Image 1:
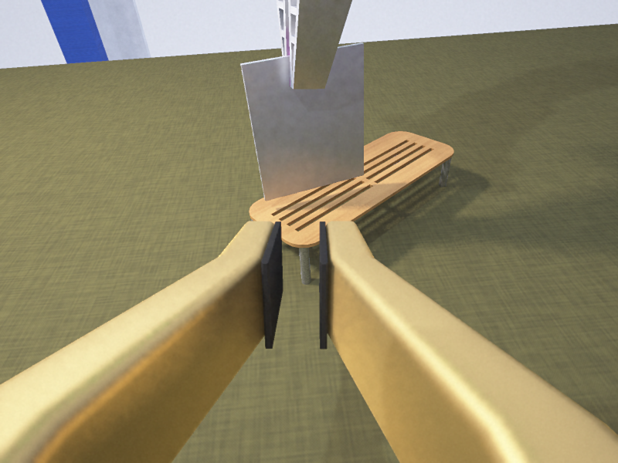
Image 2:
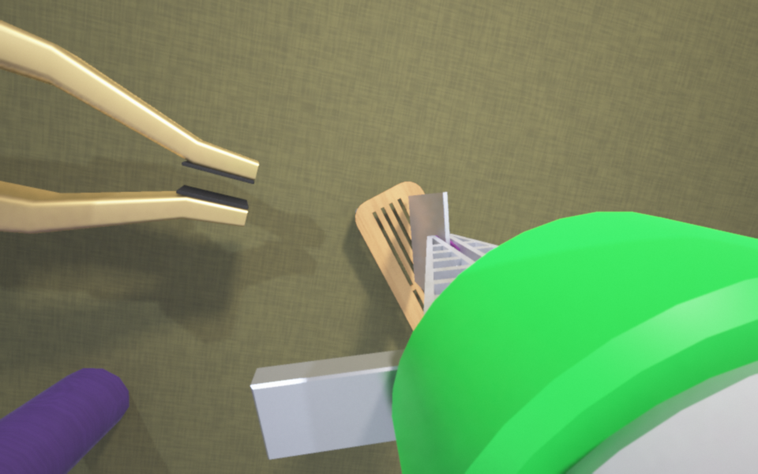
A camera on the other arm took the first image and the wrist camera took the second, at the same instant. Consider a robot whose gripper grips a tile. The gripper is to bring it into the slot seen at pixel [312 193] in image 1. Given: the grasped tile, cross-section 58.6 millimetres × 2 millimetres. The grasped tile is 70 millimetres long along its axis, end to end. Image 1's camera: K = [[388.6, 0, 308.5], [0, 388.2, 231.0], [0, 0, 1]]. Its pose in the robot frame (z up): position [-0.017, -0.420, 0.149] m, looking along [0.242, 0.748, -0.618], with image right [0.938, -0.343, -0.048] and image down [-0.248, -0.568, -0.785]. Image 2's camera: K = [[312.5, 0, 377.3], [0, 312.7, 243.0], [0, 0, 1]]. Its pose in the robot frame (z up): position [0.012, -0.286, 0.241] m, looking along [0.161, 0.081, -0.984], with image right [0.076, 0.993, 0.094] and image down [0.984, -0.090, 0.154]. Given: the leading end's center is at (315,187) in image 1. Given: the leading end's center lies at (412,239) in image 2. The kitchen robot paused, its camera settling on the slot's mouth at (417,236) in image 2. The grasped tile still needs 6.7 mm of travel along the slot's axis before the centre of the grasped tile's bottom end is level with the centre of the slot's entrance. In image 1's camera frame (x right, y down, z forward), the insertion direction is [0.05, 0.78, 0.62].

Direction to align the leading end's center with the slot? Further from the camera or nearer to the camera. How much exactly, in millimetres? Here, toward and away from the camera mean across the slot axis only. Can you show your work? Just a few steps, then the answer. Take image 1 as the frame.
Image 1: leading end at (315,187), slot at (312,193)
Image 2: leading end at (412,239), slot at (417,236)
Let g be the gap along the axis, d the offset away from image 1's camera, and s the offset to the right in image 1
s ≈ 2.0 mm
In image 1 it looks 3.2 mm out along the axis: 0.84 g + 0.54 d = 3.2
In image 2 it looks -1.9 mm out along the axis: 0.26 g + 0.93 d + 0.27 s = -1.9
Solving: g = 6.7 mm, d = -4.5 mm
Final answer: Further, 4.5 mm

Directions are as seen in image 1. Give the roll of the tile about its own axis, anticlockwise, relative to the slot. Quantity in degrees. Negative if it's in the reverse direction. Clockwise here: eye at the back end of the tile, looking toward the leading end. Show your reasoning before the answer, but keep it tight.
Across its leading end, its midline runs from (265,200) to (362,174)
Matched to the slot, that would run from (275,209) to (350,167)
So it's rolled about 23° clockwise
Final answer: -23

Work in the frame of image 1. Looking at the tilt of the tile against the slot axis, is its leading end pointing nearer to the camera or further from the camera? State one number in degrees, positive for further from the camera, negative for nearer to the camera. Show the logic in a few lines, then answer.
Leading end at (315,187)
50 mm back along its center line: (308,97)
If it were straight, that would be at (311,97)
The difference has a component of 0.9 px further from the camera
At about 0.72 px/mm, that's 0.9 / 0.72 = 1.2 mm
Its back end leans asin(1.2 / 50) = 1° that way, so its leading end points nearer to the camera
Final answer: -1

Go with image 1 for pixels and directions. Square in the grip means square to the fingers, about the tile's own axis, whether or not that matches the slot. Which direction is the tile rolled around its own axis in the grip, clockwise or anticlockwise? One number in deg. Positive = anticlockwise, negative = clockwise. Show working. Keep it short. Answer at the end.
Across its leading end, its midline runs from (265,200) to (362,174)
Square in the fingers, that would run from (265,200) to (362,174)
So it's rolled about 0°
Final answer: 0
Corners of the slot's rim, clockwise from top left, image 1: (270,214), (345,173), (348,174), (273,216)
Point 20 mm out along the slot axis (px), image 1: (310,162)
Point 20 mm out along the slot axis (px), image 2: (424,240)
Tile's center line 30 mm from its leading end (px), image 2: (425,245)
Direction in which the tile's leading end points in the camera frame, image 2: [-0.13, -0.13, 0.98]
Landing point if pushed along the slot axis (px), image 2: (410,237)
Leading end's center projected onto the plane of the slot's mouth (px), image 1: (315,197)
